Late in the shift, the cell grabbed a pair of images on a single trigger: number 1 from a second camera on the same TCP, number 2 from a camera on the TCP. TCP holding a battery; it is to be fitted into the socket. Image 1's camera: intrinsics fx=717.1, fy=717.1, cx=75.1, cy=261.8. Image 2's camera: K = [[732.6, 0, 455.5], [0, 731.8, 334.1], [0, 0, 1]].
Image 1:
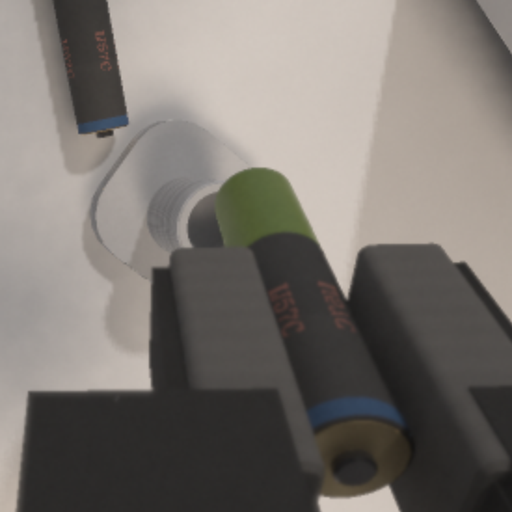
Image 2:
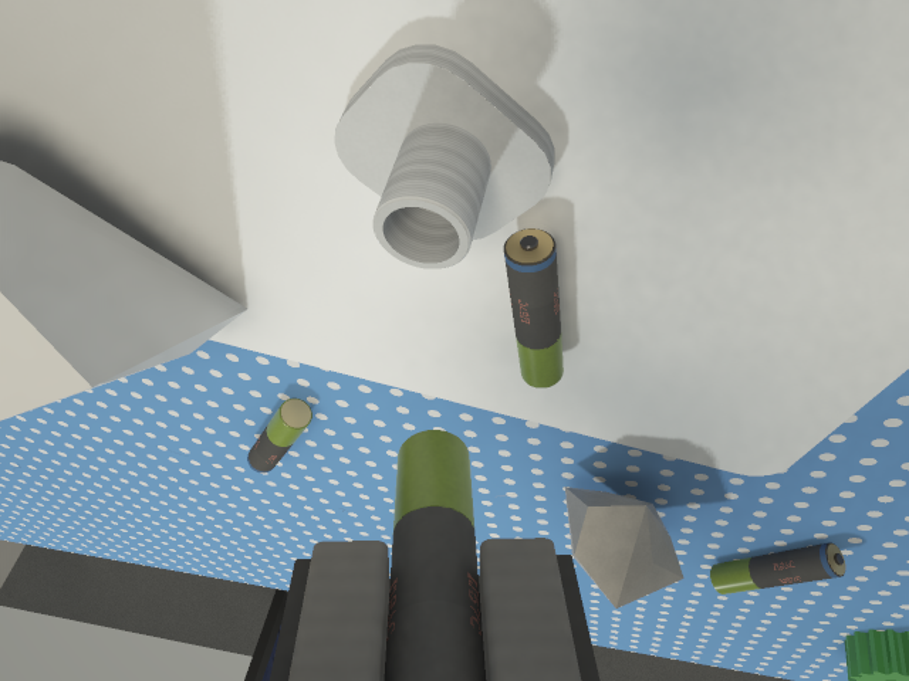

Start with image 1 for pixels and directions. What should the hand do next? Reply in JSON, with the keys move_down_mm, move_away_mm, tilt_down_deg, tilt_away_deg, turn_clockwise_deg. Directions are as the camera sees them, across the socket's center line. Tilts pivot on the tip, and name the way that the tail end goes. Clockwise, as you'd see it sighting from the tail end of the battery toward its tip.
{"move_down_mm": 5.1, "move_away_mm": 12.0, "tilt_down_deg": -27, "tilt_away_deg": 6, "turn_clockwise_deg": 0}
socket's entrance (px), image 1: (220, 226)
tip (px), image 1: (253, 200)
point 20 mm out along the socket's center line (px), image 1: (270, 241)
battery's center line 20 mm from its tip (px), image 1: (287, 290)
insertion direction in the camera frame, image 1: [-0.20, -0.16, 0.97]
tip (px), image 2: (433, 457)
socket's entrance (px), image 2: (420, 236)
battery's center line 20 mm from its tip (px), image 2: (434, 560)
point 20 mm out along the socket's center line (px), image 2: (390, 330)
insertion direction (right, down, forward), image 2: [0.21, -0.79, 0.58]
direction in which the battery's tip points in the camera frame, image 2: [-0.03, -0.49, 0.87]
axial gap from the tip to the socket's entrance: 35 mm
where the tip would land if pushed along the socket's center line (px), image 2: (478, 278)
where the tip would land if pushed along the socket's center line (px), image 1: (168, 185)
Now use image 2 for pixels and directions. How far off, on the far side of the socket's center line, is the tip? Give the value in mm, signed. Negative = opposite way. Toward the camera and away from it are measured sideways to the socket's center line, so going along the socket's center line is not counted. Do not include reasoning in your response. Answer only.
+6
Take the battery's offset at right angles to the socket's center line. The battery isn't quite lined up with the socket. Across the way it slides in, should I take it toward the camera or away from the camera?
toward
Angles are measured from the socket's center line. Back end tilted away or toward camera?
toward
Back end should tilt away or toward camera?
away
